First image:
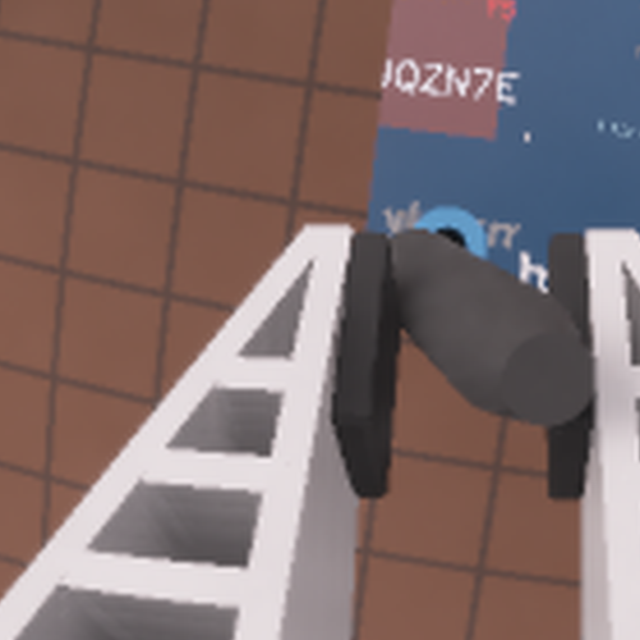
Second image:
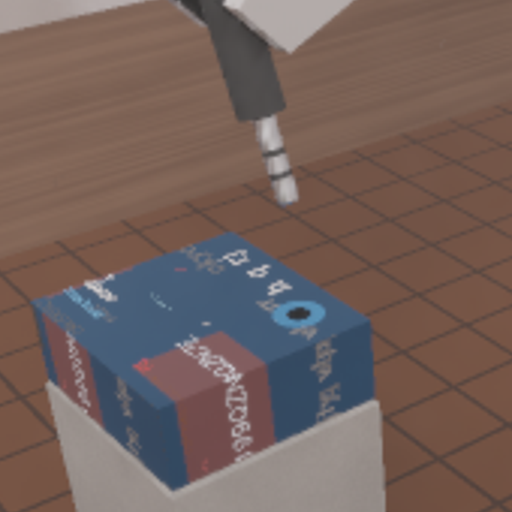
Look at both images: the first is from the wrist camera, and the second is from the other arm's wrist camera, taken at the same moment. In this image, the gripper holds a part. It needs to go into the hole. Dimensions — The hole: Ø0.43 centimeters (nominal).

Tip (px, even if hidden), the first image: [389, 252]
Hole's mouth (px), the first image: [447, 245]
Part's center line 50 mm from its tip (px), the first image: [548, 379]
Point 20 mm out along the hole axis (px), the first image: [429, 275]
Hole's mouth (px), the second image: [298, 314]
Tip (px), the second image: [289, 203]
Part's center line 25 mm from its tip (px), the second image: [239, 39]
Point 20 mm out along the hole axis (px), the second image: [288, 204]
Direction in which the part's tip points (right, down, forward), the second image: [0.23, 0.88, 0.42]
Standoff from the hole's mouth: 22.3 mm
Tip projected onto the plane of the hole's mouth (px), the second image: [301, 326]
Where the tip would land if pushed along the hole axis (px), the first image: [417, 223]

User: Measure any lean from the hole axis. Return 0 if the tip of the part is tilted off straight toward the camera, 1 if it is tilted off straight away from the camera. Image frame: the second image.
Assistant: 0

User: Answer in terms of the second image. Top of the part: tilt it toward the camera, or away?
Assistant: Toward

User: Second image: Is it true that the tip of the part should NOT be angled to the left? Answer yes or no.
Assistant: no

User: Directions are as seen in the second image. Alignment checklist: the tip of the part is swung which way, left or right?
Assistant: right

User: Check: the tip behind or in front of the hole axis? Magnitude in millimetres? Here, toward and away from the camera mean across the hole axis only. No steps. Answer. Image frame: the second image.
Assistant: In front, 4.2 mm

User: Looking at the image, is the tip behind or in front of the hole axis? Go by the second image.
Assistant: In front

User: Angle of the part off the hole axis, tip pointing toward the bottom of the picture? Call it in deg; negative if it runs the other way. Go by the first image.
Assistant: 1.0
